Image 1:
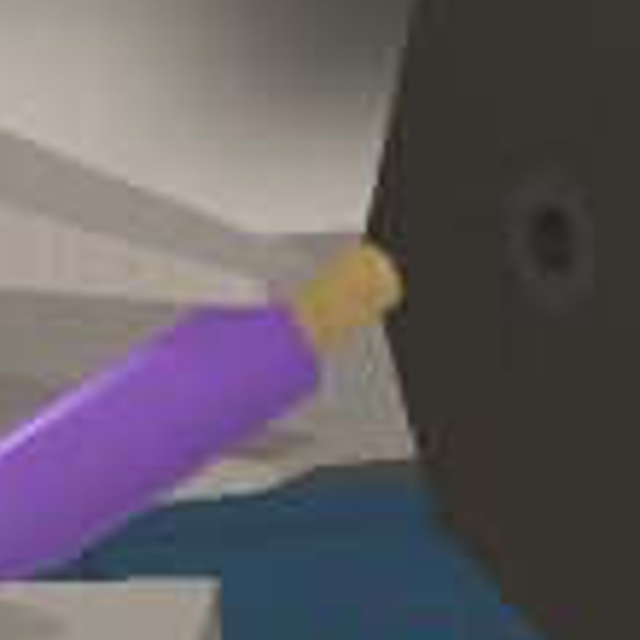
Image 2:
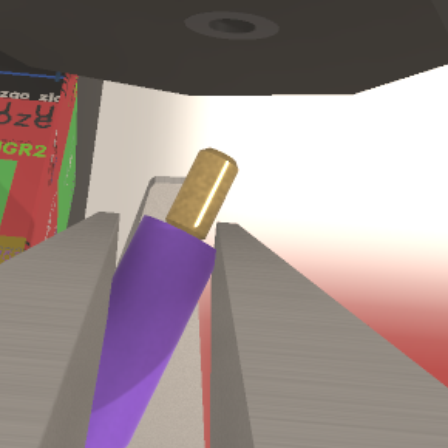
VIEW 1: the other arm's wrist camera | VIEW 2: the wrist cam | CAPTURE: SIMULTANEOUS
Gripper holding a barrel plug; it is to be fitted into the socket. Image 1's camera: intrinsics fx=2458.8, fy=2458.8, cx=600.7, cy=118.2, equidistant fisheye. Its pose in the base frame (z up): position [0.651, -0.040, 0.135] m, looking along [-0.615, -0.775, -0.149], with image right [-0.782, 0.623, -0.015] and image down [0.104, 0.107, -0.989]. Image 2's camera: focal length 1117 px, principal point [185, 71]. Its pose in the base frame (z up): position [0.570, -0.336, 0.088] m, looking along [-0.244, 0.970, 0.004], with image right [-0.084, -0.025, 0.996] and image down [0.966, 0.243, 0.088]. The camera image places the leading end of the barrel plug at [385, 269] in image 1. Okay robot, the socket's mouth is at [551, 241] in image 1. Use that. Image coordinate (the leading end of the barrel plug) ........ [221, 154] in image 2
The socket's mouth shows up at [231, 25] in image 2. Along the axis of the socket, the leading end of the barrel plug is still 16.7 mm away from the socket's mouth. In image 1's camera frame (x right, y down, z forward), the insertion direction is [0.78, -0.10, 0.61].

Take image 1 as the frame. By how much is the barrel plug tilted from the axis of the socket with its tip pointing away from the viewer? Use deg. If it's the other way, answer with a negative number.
-5

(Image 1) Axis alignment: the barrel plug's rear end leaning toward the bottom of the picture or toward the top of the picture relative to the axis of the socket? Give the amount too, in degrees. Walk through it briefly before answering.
Tip at [385, 269]
30 mm back along its center line: [81, 466]
If it were straight, that would be at [44, 325]
The difference has a component of 146.3 px toward the bottom of the picture
At about 13.57 px/mm, that's 146.3 / 13.57 = 10.8 mm
Its rear end leans asin(10.8 / 30) = 21° that way, so its tip points toward the top of the picture
Final answer: 21° down

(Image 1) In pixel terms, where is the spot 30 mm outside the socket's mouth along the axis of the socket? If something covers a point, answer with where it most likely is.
[239, 293]

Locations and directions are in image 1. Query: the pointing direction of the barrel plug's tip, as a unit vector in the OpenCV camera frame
[0.72, -0.46, 0.52]

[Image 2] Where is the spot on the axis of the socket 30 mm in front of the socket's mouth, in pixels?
[213, 263]

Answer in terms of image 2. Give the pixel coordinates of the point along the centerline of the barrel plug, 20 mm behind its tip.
[148, 302]

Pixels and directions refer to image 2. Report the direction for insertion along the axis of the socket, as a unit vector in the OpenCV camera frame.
[0.08, -0.97, 0.24]

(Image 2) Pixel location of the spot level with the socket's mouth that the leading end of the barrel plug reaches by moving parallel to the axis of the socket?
[231, 26]

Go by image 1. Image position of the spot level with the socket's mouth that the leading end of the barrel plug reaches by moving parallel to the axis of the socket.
[552, 241]

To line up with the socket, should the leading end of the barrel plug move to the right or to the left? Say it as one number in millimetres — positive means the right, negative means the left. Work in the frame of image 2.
0.0

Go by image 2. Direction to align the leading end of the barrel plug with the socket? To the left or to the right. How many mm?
0.0 mm
